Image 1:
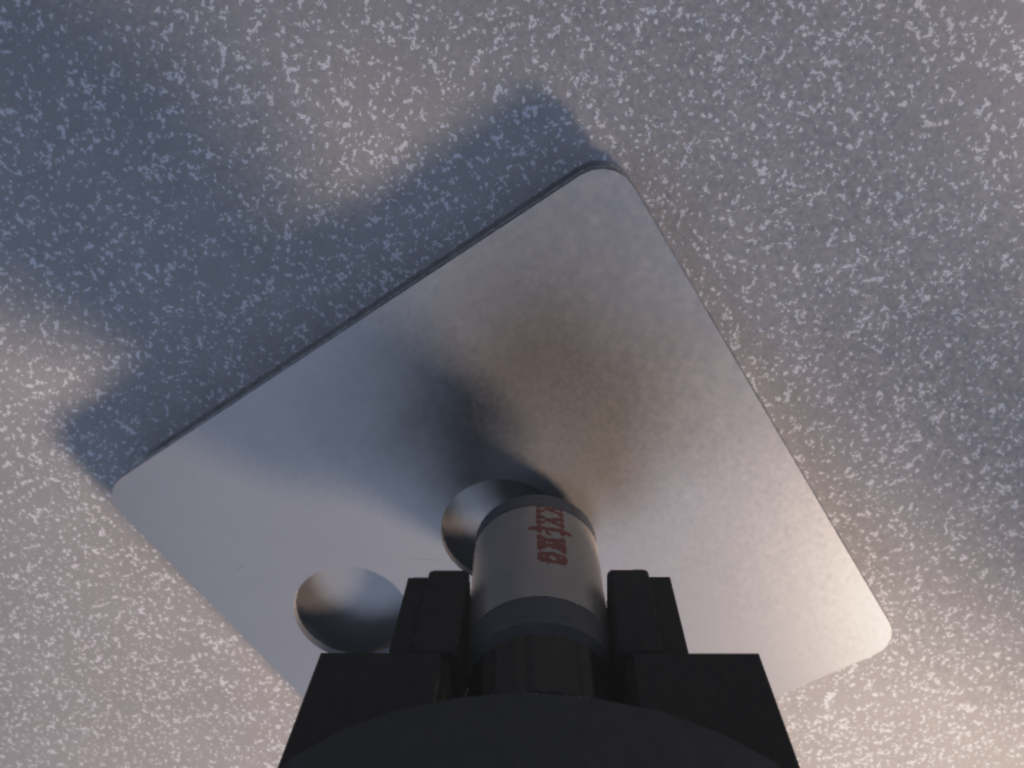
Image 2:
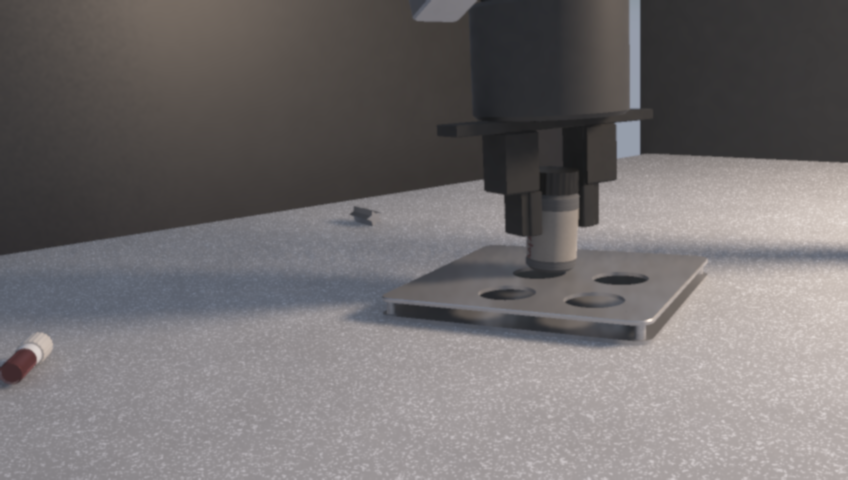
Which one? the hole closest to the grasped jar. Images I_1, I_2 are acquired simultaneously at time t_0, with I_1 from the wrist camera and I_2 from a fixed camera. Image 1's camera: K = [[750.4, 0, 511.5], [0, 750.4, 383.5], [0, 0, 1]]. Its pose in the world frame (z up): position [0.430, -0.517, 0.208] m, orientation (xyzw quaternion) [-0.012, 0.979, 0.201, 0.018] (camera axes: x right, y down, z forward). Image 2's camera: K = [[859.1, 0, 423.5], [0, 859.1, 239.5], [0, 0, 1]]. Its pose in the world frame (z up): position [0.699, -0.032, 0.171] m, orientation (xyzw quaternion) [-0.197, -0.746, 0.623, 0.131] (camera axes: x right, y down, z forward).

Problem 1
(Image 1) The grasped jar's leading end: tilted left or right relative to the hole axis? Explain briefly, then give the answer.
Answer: Leading end at [535, 538]
30 mm back along its center line: [538, 635]
If it were straight, that would be at [533, 628]
The difference has a component of 5.1 px right
At about 5.13 px/mm, that's 5.1 / 5.13 = 1.0 mm
Its tail end leans asin(1.0 / 30) = 2° that way, so its leading end points left
Answer: Left
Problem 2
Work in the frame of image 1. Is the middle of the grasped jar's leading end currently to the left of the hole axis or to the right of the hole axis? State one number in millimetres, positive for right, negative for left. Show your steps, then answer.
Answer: Leading end at [535, 538], hole at [502, 533]
Gap along the axis ≈ 2.0 mm
Pushed straight in, it lands at [535, 533]
Its miss has a component of 33.0 px right
Scale that way ≈ 4.27 px/mm
Offset = 33.0 / 4.27 = 7.7 mm
Answer: 7.7
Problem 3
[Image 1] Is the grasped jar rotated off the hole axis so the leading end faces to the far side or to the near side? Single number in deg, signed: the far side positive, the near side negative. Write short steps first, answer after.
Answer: If it were straight, the grasped jar would be seen about 35° from end-on
It's seen about 38° from end-on
Its tail end leans 38 - 35 = 3° to the far side, so its leading end points to the near side
Answer: -3
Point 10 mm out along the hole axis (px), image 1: [500, 559]
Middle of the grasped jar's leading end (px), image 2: [550, 267]
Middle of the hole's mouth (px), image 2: [539, 272]
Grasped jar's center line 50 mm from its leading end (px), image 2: [554, 177]
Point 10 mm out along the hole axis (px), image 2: [538, 254]
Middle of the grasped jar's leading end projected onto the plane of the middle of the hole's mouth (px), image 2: [550, 270]
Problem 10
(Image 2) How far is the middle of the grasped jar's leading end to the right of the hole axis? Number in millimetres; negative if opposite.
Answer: 6.3
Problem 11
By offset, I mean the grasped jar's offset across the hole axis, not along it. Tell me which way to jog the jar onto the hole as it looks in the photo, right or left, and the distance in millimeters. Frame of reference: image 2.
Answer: Left, 6.3 millimeters
